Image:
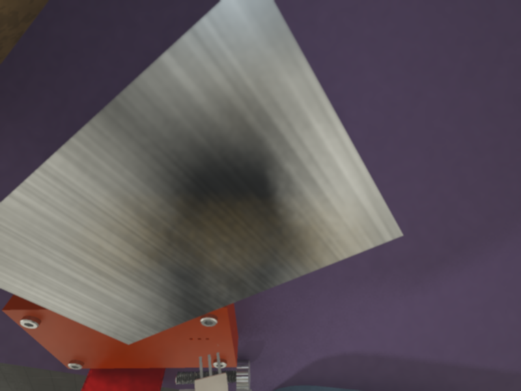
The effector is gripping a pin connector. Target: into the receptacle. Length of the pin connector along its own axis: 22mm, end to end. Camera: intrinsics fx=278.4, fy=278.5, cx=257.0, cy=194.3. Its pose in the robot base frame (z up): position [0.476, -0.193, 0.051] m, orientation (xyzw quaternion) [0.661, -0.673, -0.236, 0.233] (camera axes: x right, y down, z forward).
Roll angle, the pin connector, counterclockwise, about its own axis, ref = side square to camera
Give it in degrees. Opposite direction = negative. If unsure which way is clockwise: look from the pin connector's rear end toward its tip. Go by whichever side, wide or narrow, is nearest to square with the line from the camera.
5
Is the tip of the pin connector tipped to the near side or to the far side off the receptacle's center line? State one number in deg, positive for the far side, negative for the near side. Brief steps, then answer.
If it were straight, the pin connector would be seen about 69° from end-on
It's seen about 72° from end-on
Its rear end leans 72 - 69 = 3° to the far side, so its tip points to the near side
So: -3
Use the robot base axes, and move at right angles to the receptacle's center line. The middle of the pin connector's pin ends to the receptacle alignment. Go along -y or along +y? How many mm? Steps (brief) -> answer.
Move right ≈ -3.6 mm, along [-0.20, -0.98, 0.00]
Move to the far side ≈ 2.5 mm, along [-0.98, 0.20, 0.00]
y: -3.6 × -0.98 + 2.5 × 0.2 = 4.0 mm
So: +y, 4.0 mm
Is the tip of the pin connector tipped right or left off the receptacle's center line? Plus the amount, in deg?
left, 13°
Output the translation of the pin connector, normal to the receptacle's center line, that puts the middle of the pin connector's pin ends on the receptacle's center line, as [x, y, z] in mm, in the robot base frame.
[-1.8, 4.1, 0.0]
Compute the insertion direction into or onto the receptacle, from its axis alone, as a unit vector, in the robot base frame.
[0.00, 0.00, -1.00]
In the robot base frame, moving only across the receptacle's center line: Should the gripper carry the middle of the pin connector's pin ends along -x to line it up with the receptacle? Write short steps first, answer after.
Move right ≈ -3.6 mm, along [-0.20, -0.98, 0.00]
Move to the far side ≈ 2.5 mm, along [-0.98, 0.20, 0.00]
x: -3.6 × -0.2 + 2.5 × -0.98 = -1.7 mm
So: yes
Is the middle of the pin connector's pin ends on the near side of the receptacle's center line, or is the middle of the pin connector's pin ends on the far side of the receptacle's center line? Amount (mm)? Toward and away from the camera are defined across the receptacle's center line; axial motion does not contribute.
near side, 2.5 mm
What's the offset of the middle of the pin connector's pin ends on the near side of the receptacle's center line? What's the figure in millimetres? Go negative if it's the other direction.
2.5
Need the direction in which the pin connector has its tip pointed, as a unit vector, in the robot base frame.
[0.08, 0.21, -0.97]
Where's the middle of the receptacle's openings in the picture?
[199, 339]
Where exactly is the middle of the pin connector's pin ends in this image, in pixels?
[209, 355]
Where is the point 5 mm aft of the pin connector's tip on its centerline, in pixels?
[210, 374]
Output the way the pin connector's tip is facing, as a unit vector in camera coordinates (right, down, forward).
[-0.21, -0.67, 0.71]
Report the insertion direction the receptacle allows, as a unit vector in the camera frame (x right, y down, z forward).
[0.00, -0.63, 0.78]
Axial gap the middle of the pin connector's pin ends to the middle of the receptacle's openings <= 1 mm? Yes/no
no
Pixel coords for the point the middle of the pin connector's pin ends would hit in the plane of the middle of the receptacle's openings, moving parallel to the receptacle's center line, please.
[211, 336]
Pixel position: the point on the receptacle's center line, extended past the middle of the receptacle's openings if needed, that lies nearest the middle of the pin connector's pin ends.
[196, 357]
